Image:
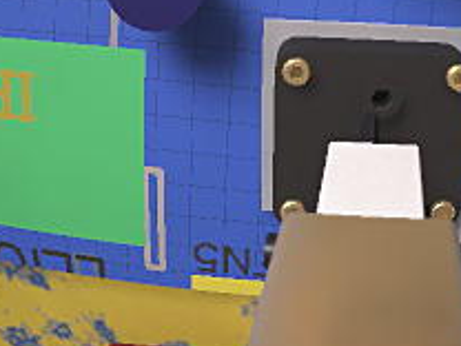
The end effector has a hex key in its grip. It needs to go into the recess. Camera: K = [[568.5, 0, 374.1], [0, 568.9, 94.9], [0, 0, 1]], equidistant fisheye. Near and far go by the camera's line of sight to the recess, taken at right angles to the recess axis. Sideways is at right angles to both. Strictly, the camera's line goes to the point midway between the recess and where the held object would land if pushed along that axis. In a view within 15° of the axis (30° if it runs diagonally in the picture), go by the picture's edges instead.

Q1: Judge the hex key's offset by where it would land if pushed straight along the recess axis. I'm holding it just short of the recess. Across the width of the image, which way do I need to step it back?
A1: To the right.
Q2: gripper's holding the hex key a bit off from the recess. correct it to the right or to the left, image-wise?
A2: to the right
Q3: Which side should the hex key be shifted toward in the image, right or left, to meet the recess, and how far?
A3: Right, 4.5 mm
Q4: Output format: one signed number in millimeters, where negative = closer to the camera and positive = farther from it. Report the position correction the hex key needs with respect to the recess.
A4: -1.9
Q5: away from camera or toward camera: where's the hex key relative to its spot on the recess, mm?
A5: away from camera, 1.9 mm
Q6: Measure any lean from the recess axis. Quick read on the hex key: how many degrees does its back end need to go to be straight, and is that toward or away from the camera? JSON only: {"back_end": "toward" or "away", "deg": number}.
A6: {"back_end": "toward", "deg": 6.8}
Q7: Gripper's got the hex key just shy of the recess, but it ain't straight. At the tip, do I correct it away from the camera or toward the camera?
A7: Away
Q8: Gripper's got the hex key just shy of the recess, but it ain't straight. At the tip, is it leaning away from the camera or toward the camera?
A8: Toward
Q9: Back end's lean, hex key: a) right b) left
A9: b
